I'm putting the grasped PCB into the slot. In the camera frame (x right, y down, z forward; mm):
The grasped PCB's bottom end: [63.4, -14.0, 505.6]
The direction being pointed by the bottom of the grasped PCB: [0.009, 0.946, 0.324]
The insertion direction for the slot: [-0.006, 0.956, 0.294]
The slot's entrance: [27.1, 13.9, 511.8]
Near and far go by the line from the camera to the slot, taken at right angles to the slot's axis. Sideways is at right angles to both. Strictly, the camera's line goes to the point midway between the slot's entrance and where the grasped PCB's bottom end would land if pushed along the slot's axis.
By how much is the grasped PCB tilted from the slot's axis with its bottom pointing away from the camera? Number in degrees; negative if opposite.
2
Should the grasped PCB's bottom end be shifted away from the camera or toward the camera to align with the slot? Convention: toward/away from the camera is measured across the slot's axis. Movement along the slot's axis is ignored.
toward
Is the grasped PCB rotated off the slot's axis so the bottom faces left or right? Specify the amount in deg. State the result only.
right, 1°
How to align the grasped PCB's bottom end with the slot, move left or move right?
left
